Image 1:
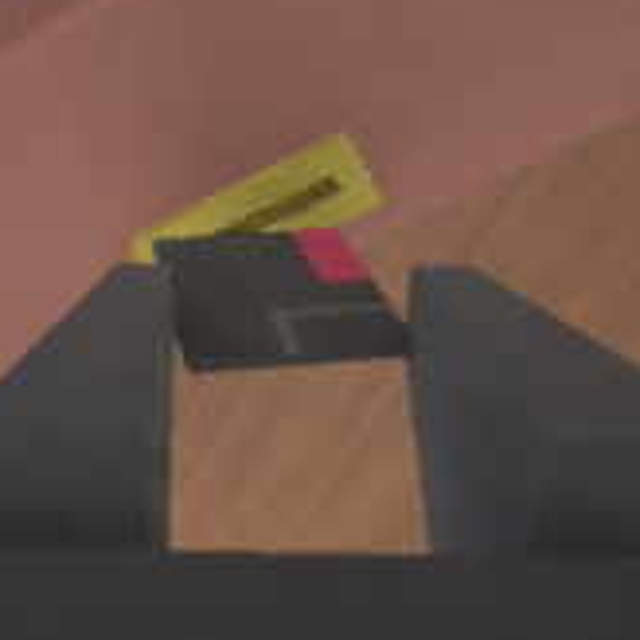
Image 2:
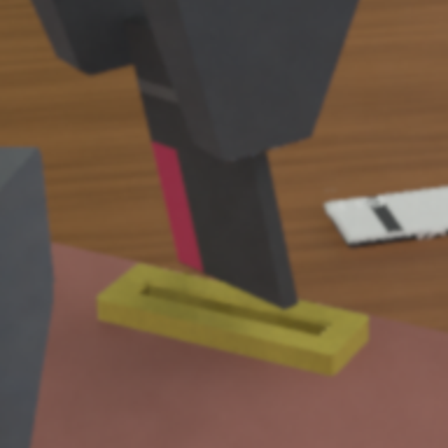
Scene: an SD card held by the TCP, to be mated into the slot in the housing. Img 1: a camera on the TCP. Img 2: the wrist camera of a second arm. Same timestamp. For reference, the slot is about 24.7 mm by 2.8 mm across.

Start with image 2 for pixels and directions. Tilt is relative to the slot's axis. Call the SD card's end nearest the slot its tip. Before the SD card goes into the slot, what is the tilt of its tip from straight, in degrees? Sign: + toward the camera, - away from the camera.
+5°

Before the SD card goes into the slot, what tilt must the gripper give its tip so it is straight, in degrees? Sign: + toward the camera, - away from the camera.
-5°

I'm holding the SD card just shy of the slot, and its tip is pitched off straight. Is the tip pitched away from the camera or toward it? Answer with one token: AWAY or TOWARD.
TOWARD

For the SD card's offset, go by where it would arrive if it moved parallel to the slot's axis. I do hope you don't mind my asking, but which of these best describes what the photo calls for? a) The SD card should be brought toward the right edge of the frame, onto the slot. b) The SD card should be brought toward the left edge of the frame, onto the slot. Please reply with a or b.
b

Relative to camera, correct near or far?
Far

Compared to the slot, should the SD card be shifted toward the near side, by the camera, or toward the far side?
Toward the far side, 0.9 mm.

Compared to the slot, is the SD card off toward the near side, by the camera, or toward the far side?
Toward the near side, 0.9 mm.

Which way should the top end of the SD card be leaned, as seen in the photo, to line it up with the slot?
Right

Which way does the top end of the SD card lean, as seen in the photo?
Left

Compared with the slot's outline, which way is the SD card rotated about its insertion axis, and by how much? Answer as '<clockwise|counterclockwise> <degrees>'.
clockwise 29

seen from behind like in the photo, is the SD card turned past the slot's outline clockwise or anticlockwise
clockwise

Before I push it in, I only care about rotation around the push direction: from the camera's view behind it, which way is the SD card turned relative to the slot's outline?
Clockwise
